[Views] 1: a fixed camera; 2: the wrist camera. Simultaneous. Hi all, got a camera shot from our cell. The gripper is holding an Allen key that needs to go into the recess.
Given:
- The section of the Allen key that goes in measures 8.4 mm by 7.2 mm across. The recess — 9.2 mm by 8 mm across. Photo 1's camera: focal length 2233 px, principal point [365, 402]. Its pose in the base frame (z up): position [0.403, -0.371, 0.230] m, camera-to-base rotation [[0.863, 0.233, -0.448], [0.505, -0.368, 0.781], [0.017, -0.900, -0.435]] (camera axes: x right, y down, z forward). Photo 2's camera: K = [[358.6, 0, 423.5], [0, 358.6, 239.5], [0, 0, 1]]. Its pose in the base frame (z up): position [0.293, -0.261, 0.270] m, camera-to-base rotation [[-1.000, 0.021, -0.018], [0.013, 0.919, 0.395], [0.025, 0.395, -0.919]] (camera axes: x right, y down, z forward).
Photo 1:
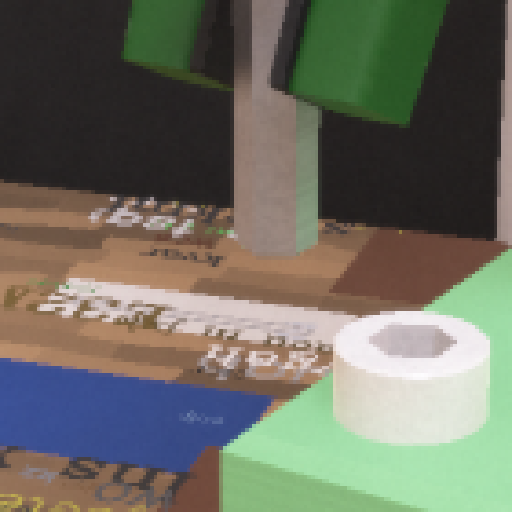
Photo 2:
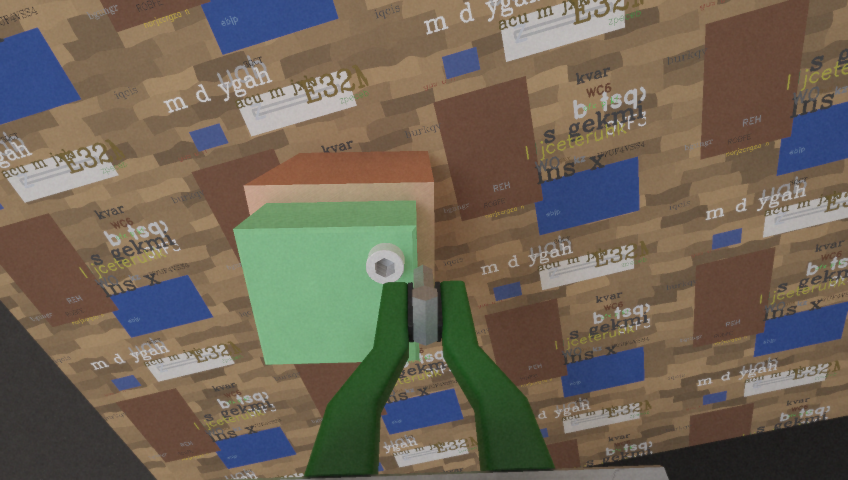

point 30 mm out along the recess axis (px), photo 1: [420, 48]
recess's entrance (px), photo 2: [384, 267]
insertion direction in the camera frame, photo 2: [-0.02, -0.39, 0.92]

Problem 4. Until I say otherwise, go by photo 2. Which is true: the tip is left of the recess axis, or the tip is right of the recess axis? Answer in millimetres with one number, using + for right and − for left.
+15.3

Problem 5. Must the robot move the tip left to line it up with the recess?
yes
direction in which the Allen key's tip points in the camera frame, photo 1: [-0.02, 0.90, 0.44]

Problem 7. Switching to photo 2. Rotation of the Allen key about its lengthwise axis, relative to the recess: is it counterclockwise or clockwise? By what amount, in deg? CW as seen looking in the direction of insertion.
0 degrees
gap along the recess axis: 7.1 mm
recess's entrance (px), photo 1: [412, 340]

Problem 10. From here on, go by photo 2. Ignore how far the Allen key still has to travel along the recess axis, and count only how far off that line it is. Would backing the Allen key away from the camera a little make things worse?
No
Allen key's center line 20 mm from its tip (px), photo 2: [424, 301]
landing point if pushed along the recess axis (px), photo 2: [422, 265]
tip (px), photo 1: [276, 245]
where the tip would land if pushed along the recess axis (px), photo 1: [276, 310]
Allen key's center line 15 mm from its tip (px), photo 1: [276, 103]
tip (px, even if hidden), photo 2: [422, 273]
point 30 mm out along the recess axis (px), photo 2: [378, 310]

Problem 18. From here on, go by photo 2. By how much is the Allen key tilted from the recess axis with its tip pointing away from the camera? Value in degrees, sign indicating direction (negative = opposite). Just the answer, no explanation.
0

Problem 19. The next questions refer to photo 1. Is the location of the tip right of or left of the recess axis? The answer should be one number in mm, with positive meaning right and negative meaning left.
-13.7
